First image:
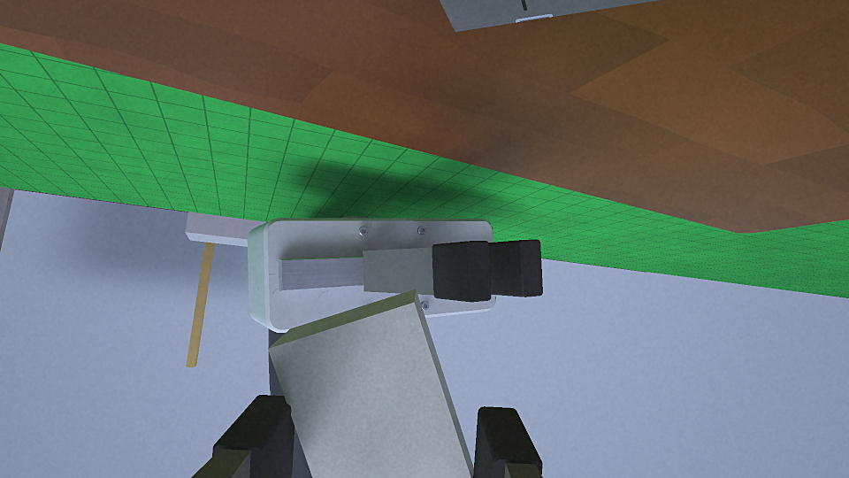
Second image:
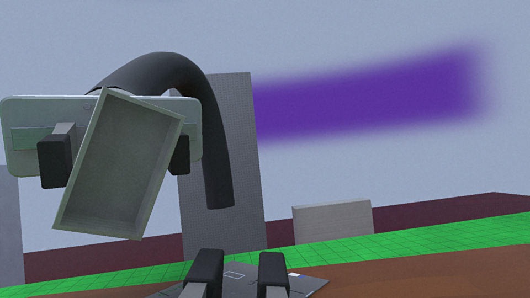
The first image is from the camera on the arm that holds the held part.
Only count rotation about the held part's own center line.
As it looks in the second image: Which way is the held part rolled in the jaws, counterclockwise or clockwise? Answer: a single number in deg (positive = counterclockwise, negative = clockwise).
-21
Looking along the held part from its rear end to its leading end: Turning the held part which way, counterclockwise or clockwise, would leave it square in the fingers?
Clockwise
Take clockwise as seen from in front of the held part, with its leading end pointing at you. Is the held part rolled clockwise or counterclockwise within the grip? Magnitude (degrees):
Clockwise, 21°
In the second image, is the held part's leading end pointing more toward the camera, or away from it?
Toward
